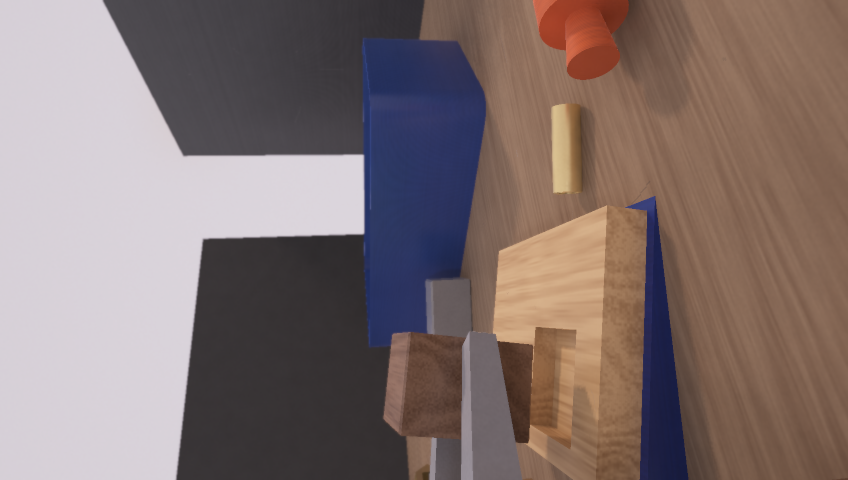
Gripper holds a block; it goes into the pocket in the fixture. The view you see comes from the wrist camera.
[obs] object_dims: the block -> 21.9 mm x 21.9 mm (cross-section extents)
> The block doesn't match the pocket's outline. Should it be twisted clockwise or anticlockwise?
clockwise

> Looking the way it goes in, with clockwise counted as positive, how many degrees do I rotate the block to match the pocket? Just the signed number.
+4

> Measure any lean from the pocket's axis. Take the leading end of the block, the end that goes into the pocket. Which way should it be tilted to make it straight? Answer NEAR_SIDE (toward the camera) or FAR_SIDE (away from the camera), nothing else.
NEAR_SIDE

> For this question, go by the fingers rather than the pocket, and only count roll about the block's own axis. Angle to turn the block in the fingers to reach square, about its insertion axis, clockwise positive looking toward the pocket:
-28°

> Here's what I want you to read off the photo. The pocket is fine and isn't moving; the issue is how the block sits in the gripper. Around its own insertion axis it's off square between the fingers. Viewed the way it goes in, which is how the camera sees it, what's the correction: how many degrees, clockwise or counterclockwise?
28 degrees counterclockwise

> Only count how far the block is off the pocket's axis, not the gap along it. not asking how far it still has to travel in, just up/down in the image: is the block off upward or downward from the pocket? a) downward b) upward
a

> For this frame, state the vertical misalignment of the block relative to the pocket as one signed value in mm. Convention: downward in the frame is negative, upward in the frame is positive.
-2.7 mm

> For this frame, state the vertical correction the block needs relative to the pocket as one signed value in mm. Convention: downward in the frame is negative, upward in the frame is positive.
+2.7 mm

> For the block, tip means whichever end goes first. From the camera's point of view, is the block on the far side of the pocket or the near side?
The near side

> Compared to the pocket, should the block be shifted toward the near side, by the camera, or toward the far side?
Toward the far side, 2.1 mm.
